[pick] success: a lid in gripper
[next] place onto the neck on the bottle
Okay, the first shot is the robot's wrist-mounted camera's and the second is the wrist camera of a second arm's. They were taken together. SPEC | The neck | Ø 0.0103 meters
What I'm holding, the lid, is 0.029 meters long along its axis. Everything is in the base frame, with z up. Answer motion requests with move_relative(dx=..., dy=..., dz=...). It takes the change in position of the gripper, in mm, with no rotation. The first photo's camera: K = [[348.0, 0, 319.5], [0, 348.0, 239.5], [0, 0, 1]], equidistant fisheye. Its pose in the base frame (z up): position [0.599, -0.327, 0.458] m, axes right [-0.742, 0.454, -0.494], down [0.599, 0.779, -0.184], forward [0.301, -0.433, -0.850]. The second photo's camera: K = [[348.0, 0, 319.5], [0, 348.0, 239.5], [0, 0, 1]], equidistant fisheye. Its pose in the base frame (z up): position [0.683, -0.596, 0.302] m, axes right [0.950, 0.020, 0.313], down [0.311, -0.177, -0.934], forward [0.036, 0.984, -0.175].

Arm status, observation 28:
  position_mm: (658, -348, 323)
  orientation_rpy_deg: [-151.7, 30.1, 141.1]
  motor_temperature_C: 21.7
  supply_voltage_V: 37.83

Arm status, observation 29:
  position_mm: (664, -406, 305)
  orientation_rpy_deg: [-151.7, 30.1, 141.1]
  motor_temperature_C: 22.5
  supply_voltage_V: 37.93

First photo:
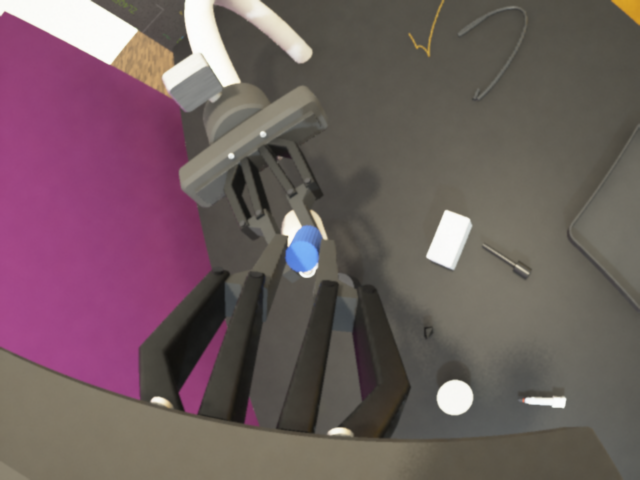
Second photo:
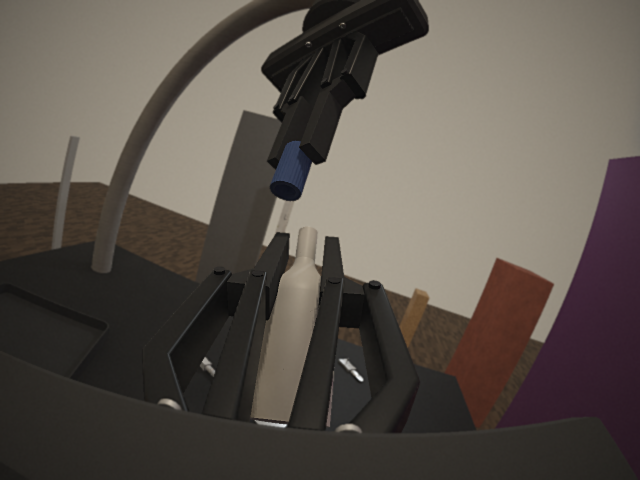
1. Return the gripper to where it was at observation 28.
move_relative(dx=-6, dy=58, dz=18)

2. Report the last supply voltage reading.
37.93 V

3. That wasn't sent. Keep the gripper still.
move_relative(dx=0, dy=0, dz=0)

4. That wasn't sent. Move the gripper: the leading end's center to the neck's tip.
move_relative(dx=18, dy=7, dz=-17)
